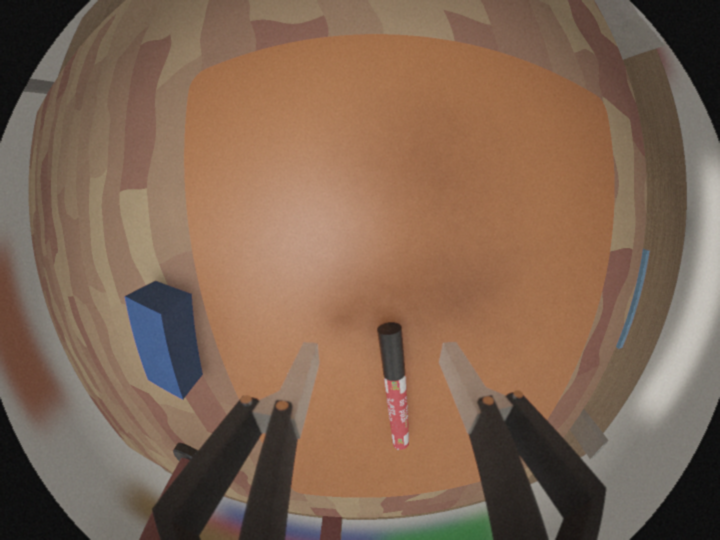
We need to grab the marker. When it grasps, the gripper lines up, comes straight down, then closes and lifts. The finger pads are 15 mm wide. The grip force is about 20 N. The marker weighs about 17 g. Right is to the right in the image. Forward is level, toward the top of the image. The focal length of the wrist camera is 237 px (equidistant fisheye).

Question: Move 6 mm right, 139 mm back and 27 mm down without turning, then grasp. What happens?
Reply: It's held firmly, and lifts cleanly.

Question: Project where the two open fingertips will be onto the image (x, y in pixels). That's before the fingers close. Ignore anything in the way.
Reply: (343, 444) and (412, 443)

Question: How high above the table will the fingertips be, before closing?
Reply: 8 mm

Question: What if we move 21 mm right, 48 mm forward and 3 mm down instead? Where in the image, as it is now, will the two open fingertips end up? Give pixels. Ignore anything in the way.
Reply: (356, 269) and (487, 270)

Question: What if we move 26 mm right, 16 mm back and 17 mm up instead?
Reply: (366, 397) and (485, 388)

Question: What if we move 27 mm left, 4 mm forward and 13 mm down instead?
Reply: (278, 333) and (391, 337)

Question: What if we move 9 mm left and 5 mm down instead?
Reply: (304, 348) and (423, 349)

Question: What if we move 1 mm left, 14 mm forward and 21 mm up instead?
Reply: (305, 356) and (455, 355)

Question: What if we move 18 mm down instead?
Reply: (323, 336) and (433, 336)

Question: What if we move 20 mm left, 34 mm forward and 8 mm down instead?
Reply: (280, 290) and (409, 293)
